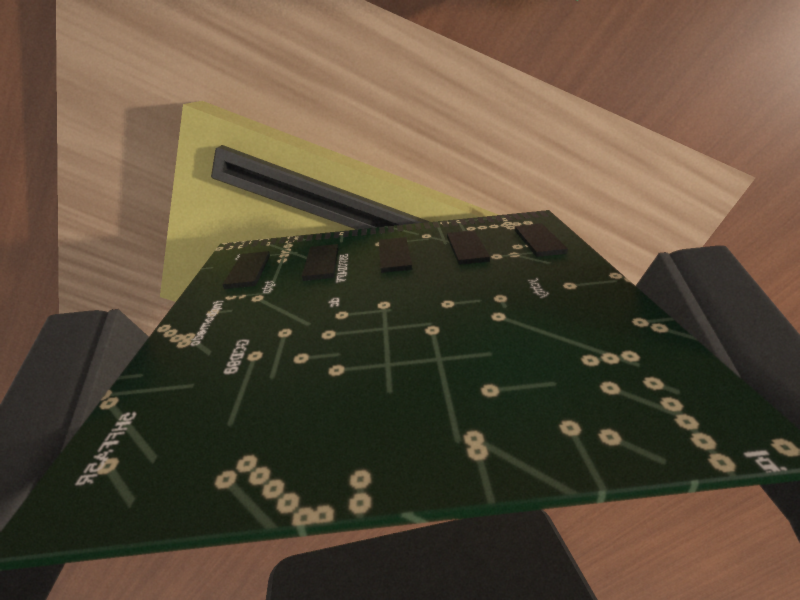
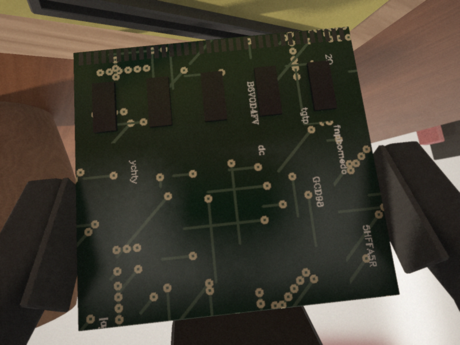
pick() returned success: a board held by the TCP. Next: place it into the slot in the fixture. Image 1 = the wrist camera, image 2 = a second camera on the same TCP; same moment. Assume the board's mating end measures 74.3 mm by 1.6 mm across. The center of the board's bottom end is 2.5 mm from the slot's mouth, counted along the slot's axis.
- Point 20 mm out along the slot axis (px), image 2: (222, 102)
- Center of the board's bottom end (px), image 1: (385, 229)
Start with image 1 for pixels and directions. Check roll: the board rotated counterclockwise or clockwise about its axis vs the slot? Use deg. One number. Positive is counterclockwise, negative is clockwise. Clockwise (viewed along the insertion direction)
25
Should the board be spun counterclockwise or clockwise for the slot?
Clockwise
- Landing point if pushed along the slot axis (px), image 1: (386, 225)
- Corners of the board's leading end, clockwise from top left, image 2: (79, 51), (342, 26), (340, 30), (82, 55)
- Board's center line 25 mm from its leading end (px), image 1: (391, 281)
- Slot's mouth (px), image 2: (210, 32)
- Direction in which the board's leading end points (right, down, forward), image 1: [-0.07, -0.50, 0.86]
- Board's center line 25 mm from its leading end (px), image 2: (221, 129)
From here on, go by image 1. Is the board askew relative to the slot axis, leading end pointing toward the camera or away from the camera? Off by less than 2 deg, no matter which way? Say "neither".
neither
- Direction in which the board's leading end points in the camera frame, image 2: [-0.11, -0.98, 0.14]
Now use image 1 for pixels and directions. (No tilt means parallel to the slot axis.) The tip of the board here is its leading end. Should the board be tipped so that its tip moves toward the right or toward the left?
Its tip should move toward the right.
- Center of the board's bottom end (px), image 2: (212, 40)
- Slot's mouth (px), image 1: (386, 225)
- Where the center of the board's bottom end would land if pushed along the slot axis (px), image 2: (210, 32)
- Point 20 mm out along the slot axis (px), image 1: (383, 260)
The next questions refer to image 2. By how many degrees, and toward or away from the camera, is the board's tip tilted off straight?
2 degrees, away from the camera.
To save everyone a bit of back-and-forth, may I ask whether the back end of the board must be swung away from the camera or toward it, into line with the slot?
Away
